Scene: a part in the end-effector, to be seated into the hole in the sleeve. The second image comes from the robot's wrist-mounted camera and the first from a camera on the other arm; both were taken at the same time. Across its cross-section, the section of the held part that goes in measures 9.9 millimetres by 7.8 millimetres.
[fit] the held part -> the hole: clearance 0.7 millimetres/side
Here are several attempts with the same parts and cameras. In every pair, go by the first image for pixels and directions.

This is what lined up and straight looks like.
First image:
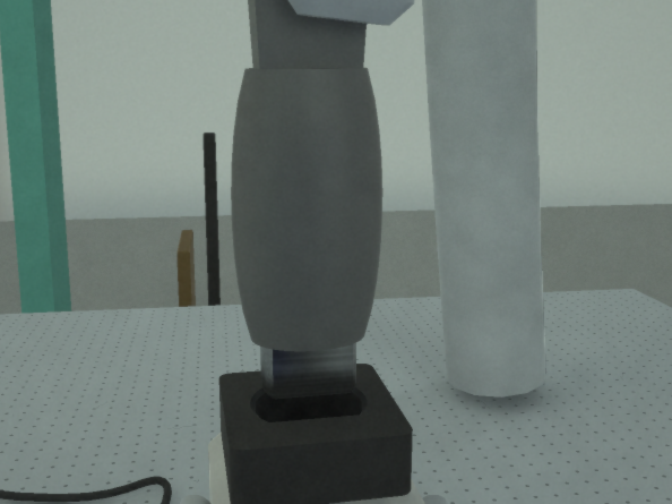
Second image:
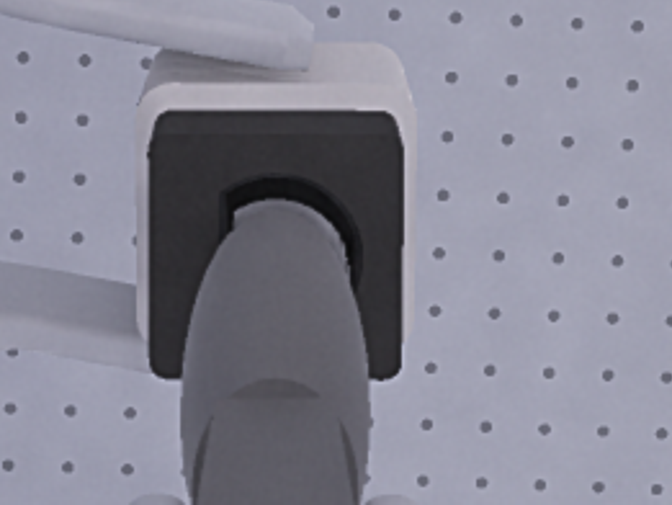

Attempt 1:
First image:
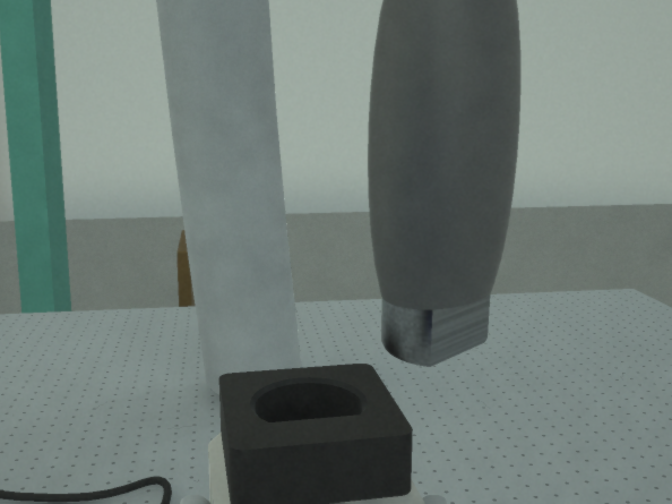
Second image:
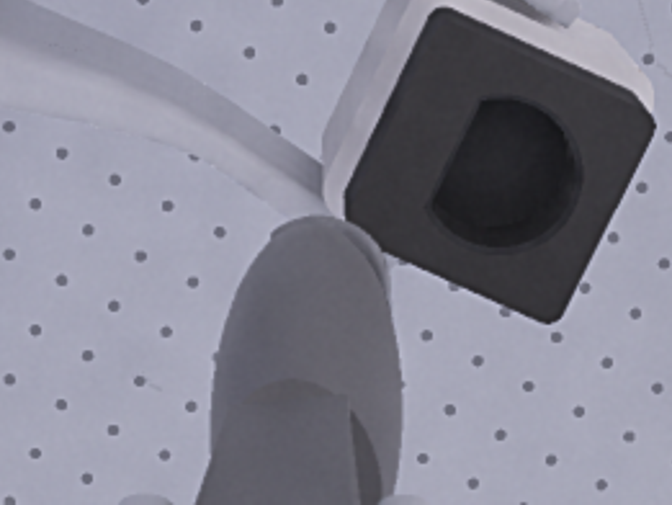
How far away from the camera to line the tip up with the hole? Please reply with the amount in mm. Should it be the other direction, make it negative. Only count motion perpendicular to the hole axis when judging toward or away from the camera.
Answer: +7.2
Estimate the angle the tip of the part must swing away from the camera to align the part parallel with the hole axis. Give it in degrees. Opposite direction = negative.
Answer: -3
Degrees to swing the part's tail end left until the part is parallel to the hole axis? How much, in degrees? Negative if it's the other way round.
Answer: 0
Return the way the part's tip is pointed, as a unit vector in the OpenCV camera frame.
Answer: [0.00, 0.96, 0.27]

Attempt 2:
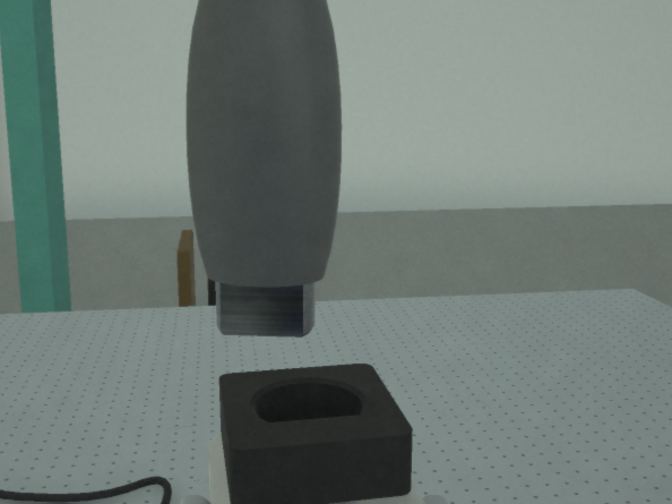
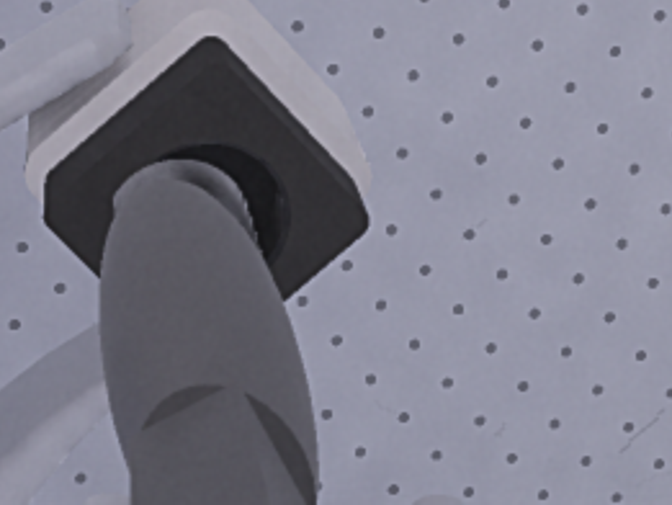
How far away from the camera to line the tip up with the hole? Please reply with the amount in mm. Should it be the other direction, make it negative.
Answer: +0.5
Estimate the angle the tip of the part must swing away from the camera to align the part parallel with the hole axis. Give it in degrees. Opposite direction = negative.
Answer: +1
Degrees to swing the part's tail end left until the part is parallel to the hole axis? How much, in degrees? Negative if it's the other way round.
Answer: 0
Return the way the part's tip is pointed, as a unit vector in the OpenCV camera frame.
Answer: [0.00, 0.98, 0.21]

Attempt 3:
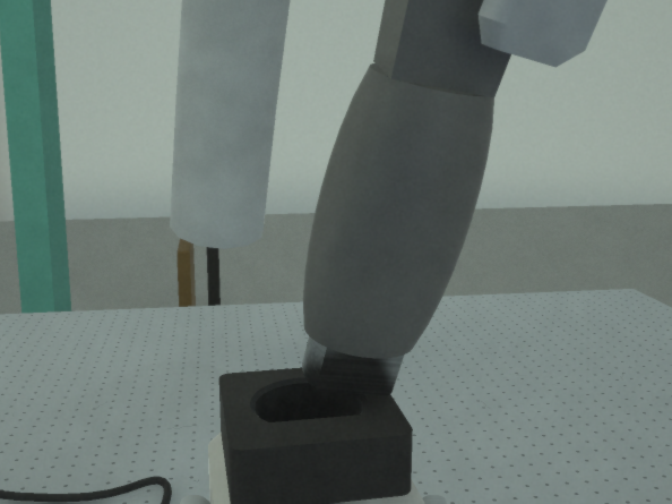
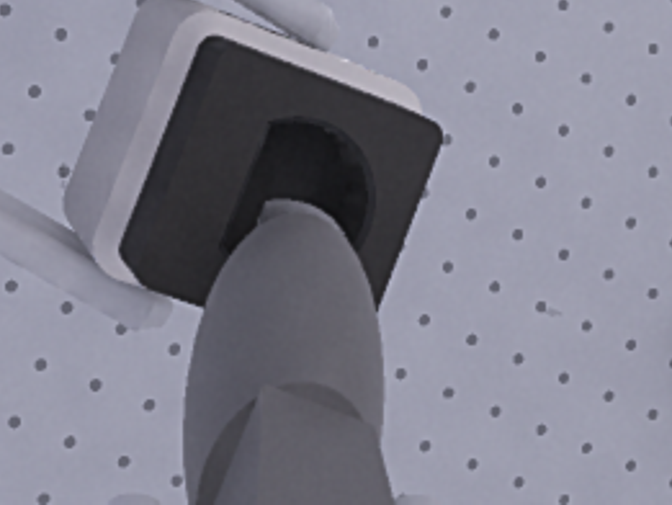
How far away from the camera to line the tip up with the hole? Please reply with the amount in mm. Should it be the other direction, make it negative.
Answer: -0.9
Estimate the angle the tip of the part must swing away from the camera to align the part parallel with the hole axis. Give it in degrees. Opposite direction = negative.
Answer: -11
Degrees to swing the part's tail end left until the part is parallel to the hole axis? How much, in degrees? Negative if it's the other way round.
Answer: +13
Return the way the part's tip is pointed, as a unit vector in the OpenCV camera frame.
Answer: [-0.22, 0.89, 0.40]

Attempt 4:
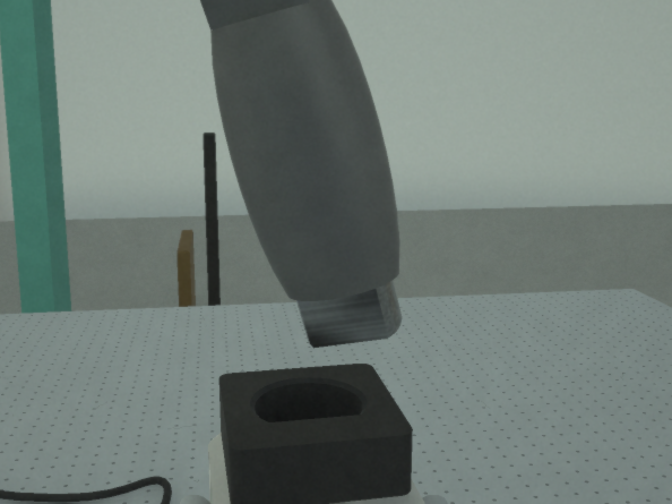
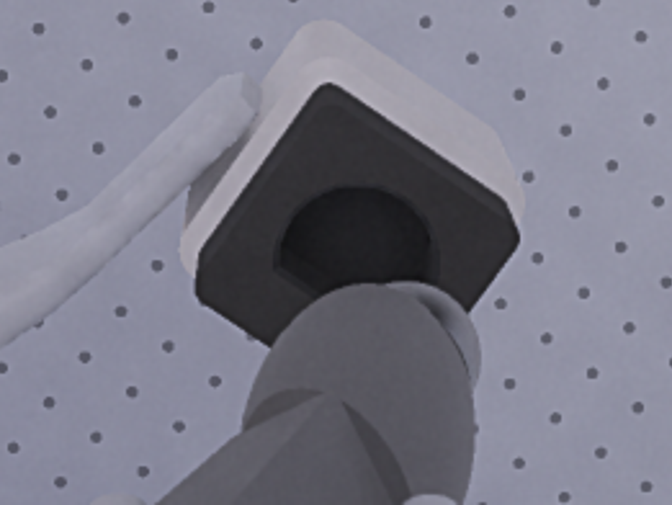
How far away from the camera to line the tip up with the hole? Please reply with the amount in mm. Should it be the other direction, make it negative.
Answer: +0.1
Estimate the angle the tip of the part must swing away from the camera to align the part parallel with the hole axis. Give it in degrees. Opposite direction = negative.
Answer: -2
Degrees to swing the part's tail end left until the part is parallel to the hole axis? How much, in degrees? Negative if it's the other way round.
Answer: -15
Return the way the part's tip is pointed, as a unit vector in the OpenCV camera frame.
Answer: [0.26, 0.93, 0.25]

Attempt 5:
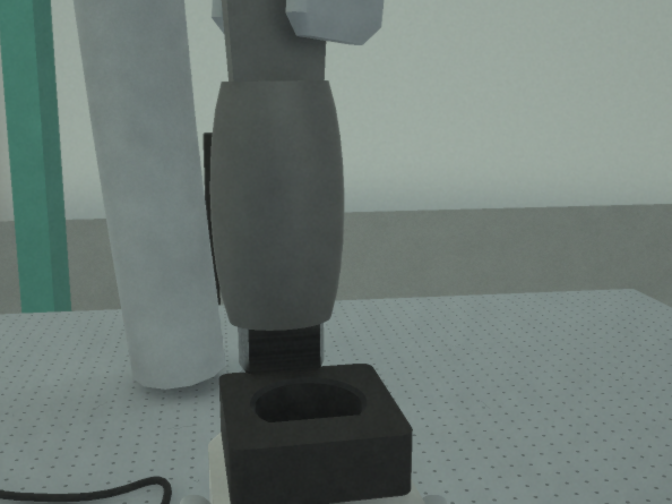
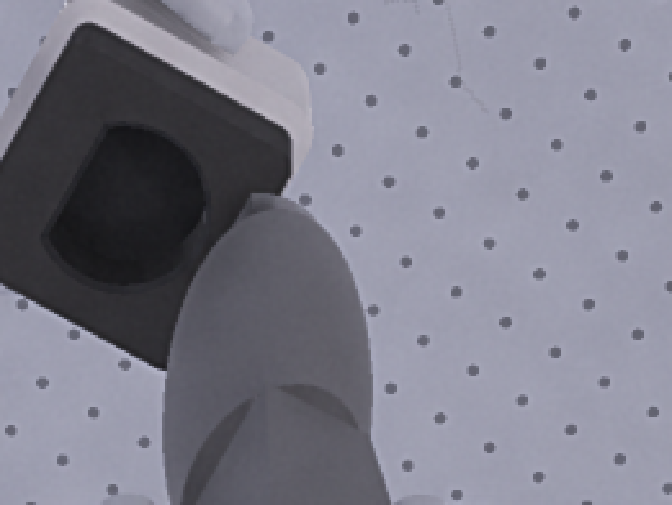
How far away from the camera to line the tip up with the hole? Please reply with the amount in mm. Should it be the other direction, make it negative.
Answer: -9.5
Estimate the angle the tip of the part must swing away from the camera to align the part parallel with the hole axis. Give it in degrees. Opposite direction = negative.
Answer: +2
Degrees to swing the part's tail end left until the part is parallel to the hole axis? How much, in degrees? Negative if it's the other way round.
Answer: 0
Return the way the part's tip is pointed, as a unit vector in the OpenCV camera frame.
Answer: [0.01, 0.98, 0.19]
